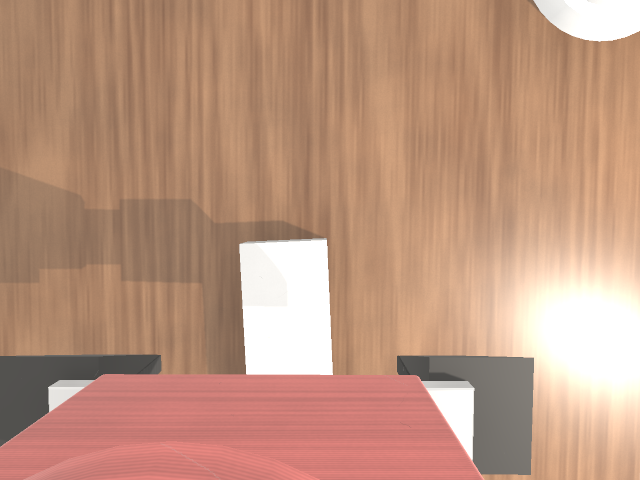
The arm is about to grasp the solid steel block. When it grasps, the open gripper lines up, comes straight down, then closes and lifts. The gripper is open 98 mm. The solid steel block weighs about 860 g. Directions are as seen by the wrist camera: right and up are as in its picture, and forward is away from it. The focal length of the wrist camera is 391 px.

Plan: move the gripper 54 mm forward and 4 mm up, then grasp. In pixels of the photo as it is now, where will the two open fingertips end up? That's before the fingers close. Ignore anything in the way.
(200, 324) and (377, 324)

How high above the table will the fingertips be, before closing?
16 mm

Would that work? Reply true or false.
true
